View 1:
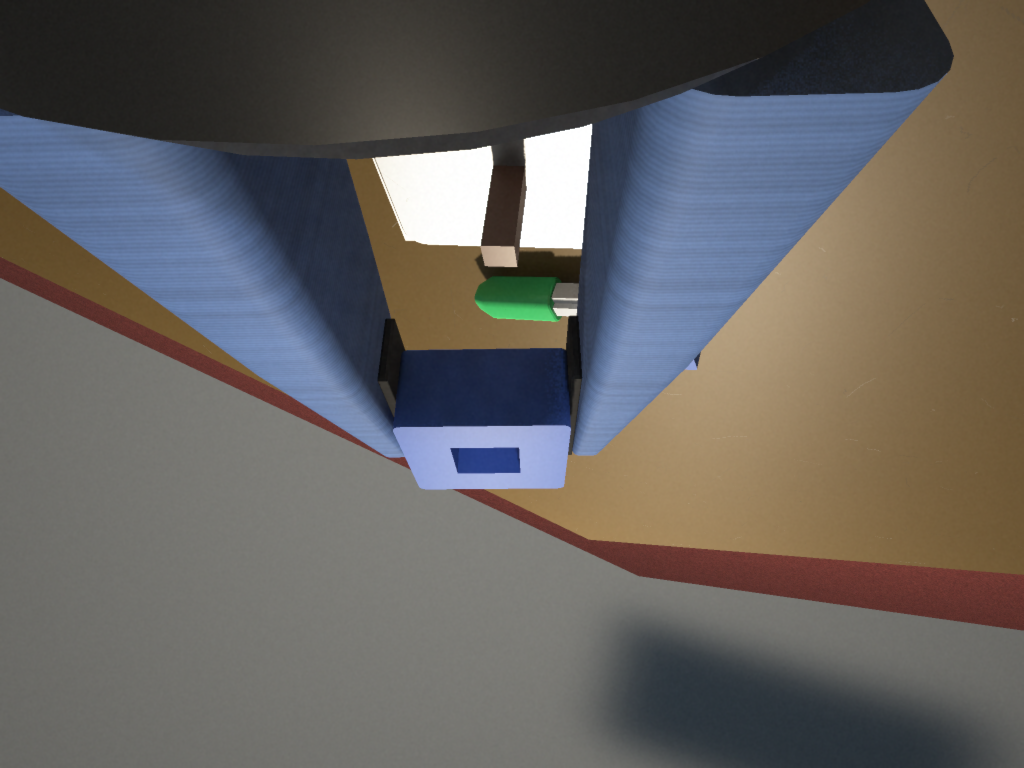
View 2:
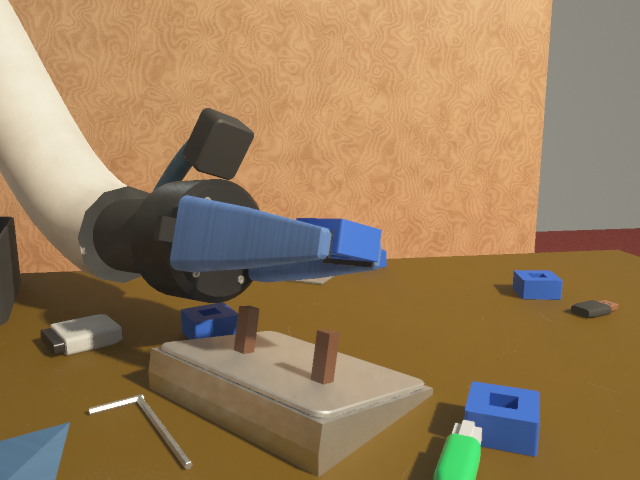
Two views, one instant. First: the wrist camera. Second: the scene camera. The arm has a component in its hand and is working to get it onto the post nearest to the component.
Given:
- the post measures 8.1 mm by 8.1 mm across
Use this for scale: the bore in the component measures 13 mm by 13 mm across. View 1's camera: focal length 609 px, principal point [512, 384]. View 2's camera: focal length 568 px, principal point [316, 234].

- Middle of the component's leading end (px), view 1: [488, 389]
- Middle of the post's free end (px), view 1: [499, 256]
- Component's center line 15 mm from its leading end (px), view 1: [487, 455]
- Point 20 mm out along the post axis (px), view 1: [489, 328]
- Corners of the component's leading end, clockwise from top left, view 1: [399, 349], [567, 346], [560, 421], [425, 422]
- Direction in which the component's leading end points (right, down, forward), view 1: [0.00, -0.87, 0.50]
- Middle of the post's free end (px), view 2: [328, 331]
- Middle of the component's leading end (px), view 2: [334, 256]
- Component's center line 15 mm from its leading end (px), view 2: [338, 226]
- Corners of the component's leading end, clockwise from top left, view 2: [290, 250], [338, 253], [379, 262], [331, 258]
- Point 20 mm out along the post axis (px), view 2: [333, 291]
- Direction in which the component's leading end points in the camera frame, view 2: [-0.13, 0.99, -0.10]
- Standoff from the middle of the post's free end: 37 mm
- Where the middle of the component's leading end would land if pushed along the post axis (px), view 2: [325, 329]
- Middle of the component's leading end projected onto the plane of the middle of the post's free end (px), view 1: [507, 246]

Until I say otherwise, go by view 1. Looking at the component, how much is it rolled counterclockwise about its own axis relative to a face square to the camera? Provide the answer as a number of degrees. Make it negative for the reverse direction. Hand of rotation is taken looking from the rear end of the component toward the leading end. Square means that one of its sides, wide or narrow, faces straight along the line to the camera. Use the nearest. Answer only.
4

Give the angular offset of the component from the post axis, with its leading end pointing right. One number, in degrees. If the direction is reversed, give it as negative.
-5

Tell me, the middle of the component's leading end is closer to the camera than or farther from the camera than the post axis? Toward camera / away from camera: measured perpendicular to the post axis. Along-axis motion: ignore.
Closer

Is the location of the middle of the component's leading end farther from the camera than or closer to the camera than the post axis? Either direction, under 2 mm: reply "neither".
Closer

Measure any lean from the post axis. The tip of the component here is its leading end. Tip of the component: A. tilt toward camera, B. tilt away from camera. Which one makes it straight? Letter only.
A

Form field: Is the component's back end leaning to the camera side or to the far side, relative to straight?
The back end leans 6° to the camera side.

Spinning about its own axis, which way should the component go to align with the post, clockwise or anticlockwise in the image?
It should go anticlockwise.

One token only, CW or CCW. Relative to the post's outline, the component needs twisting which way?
CCW
